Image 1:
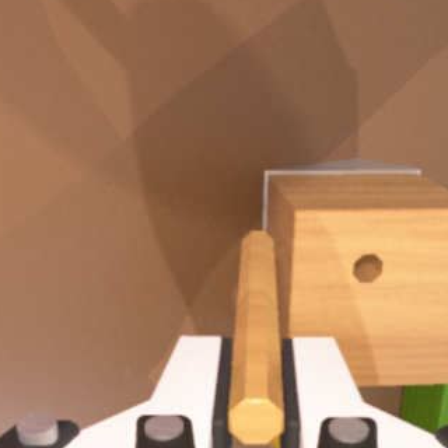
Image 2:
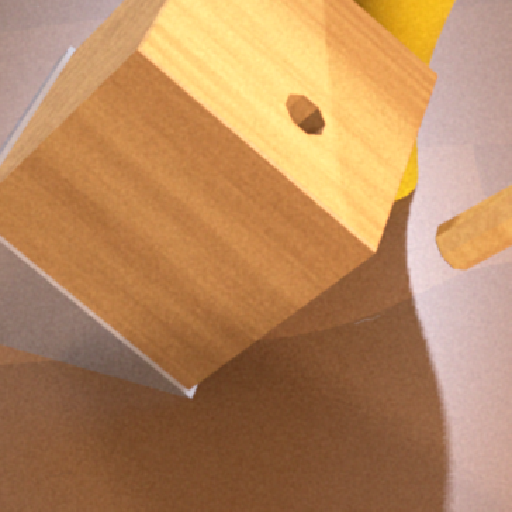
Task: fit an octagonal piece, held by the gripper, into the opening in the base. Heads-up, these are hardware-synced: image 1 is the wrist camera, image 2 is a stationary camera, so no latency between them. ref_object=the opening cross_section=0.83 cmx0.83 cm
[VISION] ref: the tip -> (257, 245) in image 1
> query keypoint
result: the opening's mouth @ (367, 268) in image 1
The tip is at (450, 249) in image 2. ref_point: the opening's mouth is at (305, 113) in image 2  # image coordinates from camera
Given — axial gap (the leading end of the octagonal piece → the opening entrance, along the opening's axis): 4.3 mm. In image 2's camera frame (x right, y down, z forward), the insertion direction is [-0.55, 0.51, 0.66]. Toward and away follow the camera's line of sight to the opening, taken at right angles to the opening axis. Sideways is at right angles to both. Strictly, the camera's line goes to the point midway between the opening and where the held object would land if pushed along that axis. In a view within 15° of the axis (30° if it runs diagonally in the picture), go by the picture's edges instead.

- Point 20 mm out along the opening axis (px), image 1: (390, 294)
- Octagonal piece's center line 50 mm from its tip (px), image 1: (256, 328)
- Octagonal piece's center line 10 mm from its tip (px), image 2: (497, 223)
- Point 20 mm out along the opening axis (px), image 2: (383, 48)
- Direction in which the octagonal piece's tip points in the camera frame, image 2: [-0.65, 0.45, 0.61]
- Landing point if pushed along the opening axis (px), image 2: (432, 261)
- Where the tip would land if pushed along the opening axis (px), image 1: (255, 241)

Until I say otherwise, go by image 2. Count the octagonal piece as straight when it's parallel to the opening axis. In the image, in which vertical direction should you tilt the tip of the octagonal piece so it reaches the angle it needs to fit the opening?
Down

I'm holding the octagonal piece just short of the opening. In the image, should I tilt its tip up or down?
Down

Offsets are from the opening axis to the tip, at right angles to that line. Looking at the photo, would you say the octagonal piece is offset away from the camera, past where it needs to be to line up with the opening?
Yes

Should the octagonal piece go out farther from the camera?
No

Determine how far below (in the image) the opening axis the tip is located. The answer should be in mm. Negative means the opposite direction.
+33.0

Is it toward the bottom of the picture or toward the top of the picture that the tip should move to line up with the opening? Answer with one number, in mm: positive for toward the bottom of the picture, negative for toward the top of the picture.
-33.0

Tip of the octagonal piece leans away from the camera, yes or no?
No

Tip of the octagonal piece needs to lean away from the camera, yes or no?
Yes
